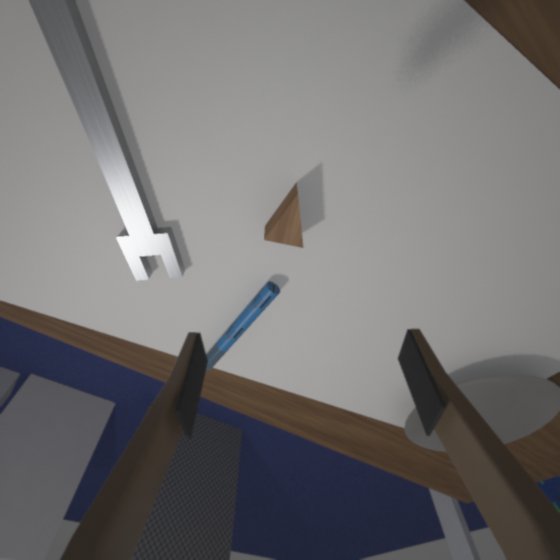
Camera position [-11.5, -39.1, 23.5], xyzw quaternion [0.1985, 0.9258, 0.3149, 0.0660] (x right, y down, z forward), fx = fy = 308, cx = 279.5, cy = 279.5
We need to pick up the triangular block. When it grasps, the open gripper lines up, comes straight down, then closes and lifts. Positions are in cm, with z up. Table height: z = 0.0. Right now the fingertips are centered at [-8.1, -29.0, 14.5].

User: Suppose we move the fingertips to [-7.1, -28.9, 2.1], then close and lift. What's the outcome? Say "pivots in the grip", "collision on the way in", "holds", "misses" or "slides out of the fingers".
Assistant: holds
